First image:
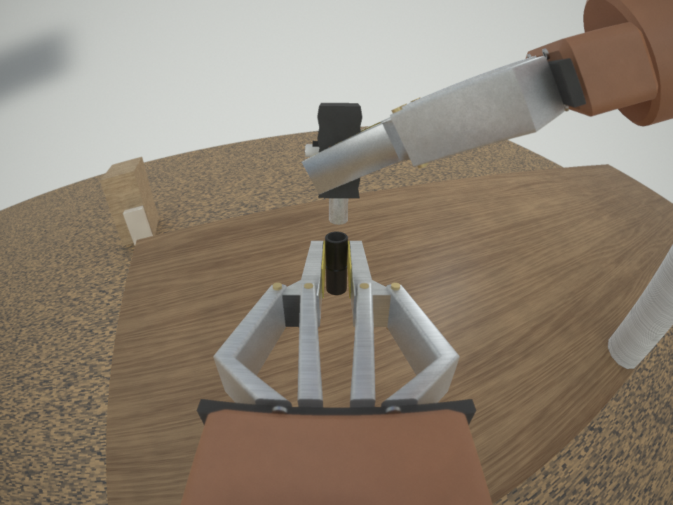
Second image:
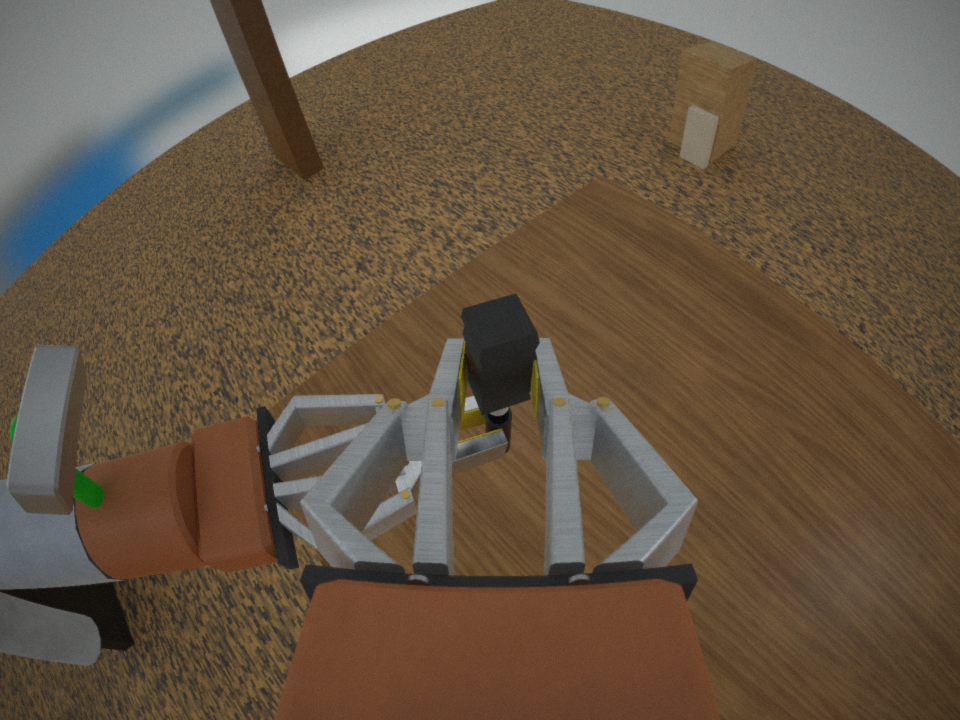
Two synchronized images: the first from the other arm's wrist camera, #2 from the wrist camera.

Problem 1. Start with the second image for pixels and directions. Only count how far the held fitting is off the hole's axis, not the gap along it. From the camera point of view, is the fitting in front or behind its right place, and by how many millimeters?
In front, 1.5 mm
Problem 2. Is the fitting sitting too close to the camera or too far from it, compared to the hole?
Too close
